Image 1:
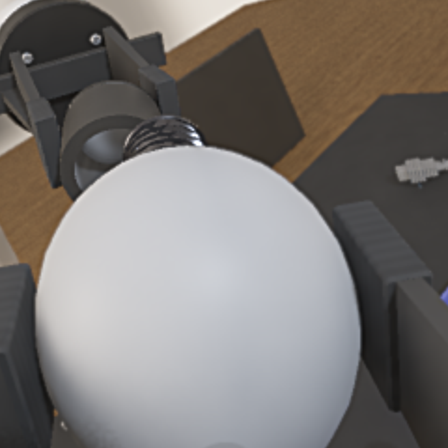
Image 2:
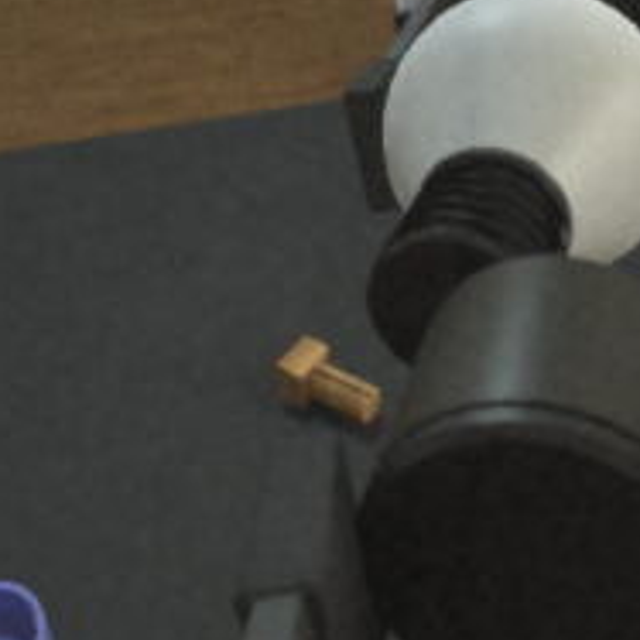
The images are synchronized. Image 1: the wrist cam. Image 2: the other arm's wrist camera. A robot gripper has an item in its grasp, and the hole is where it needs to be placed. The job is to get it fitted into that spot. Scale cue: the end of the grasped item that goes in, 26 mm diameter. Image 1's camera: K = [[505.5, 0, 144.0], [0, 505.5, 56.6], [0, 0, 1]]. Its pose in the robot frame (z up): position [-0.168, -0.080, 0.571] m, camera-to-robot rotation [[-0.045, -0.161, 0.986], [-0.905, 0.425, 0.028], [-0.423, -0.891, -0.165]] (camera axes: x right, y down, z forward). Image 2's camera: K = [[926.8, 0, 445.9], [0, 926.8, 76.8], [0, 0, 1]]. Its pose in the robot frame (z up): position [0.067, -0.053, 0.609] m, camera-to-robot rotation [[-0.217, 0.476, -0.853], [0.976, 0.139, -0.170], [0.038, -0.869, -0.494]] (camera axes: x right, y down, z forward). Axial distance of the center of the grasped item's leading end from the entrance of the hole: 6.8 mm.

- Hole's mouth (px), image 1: (118, 168)
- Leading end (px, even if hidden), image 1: (165, 152)
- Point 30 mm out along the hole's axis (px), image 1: (126, 228)
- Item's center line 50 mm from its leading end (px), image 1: (186, 268)
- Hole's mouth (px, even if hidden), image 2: (561, 381)
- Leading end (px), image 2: (451, 315)
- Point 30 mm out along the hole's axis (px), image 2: (579, 260)
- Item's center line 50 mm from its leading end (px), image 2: (521, 154)
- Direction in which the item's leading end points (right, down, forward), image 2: [-0.26, 0.36, -0.89]
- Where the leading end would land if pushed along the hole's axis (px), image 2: (440, 345)
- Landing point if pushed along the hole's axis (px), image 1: (161, 141)
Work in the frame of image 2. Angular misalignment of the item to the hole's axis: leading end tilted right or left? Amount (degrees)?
Left, 2.7°
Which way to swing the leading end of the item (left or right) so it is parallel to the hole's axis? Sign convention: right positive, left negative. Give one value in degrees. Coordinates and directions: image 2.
2.7
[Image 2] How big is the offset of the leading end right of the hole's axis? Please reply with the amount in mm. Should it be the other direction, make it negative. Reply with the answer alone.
-16
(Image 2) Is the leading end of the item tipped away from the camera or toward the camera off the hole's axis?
Away
